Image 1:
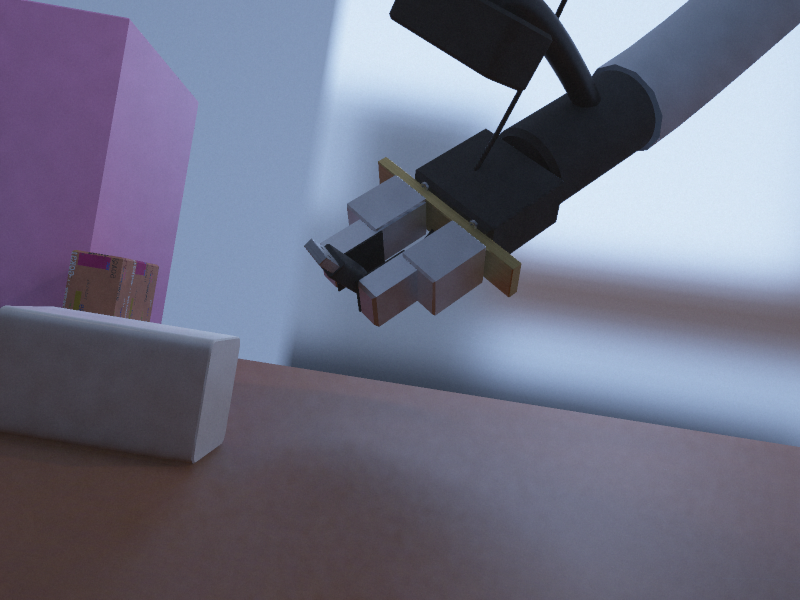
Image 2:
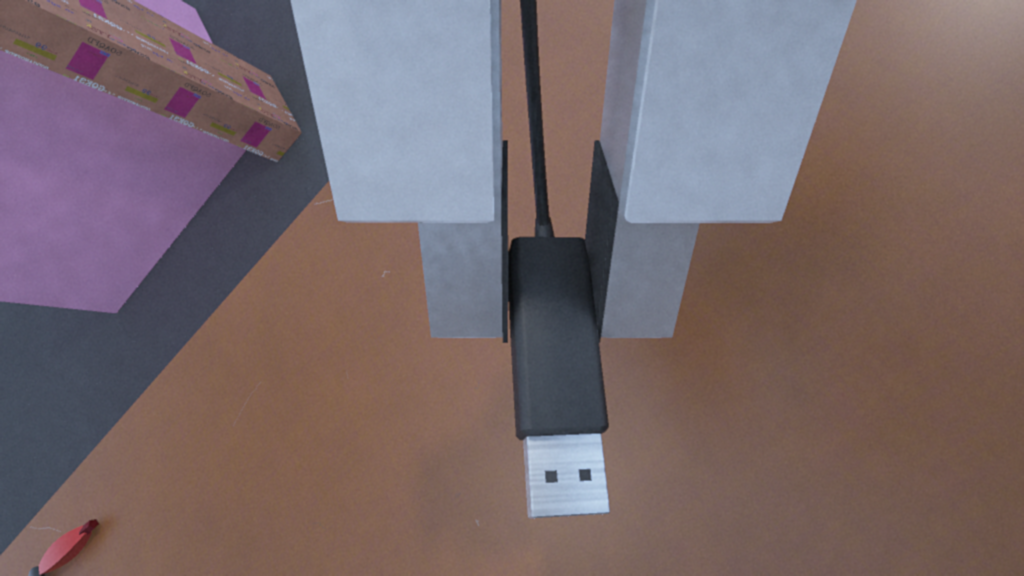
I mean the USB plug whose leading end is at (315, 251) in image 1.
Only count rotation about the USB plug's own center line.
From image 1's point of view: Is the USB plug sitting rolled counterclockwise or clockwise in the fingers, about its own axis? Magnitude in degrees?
7° clockwise
